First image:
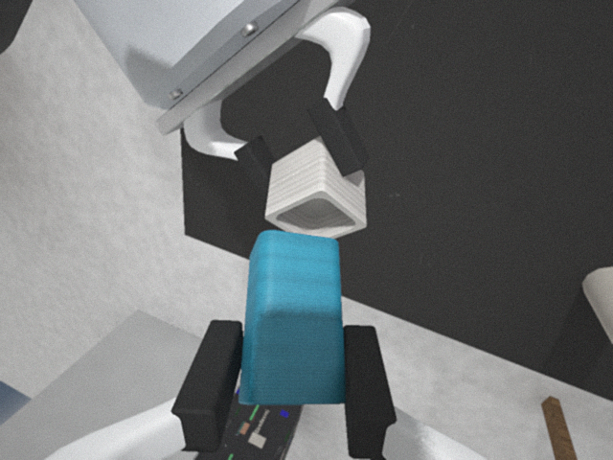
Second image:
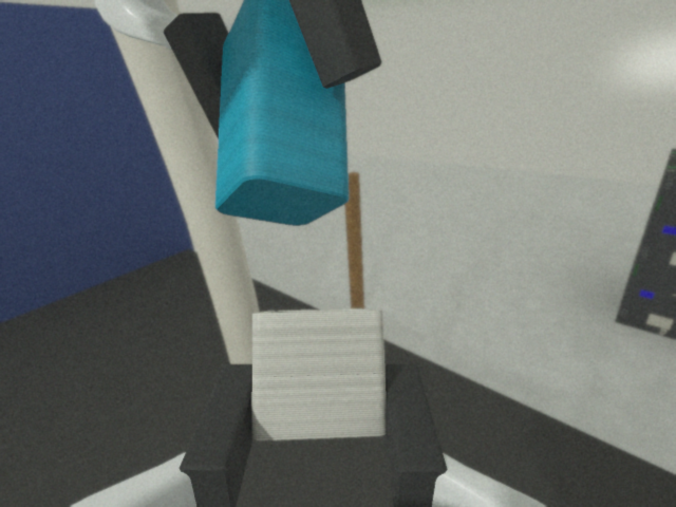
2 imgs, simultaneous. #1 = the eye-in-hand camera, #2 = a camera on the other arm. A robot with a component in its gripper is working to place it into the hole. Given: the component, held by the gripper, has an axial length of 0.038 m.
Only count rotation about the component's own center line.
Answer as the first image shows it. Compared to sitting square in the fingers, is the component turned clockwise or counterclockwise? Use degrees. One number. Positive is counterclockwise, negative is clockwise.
-17.9
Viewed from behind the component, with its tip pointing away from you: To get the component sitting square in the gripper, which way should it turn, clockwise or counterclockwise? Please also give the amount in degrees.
counterclockwise, 17.9 deg
